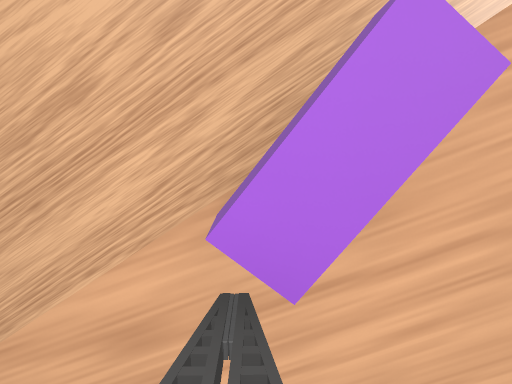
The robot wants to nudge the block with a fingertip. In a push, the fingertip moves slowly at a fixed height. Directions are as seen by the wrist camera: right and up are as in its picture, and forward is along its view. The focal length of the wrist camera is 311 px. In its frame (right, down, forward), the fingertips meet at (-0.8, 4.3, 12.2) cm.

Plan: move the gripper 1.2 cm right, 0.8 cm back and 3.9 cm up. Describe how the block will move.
It slides, and turns clockwise by about 5° (seen from above).
